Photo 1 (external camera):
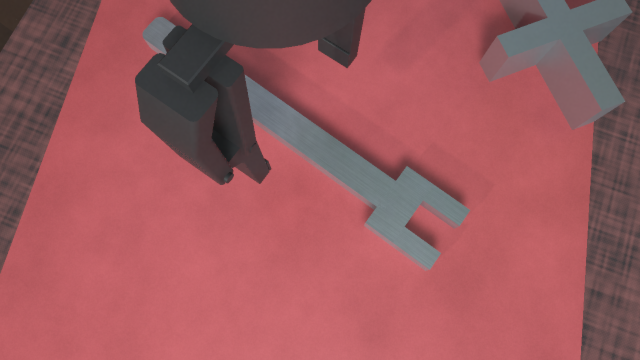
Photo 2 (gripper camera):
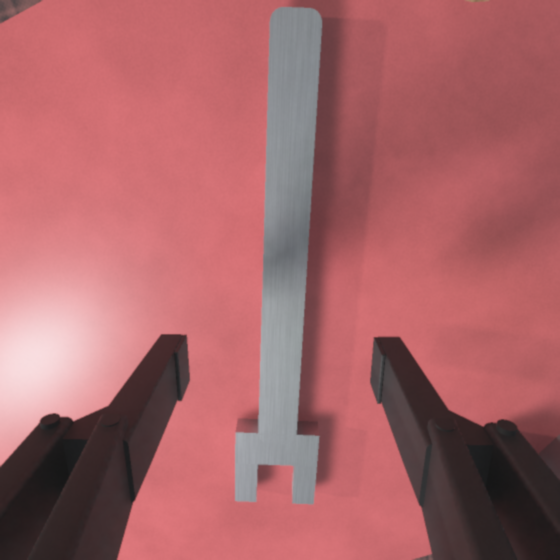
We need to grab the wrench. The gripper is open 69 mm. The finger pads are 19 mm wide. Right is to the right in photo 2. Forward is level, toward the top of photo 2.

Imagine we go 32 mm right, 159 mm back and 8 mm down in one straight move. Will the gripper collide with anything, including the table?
No
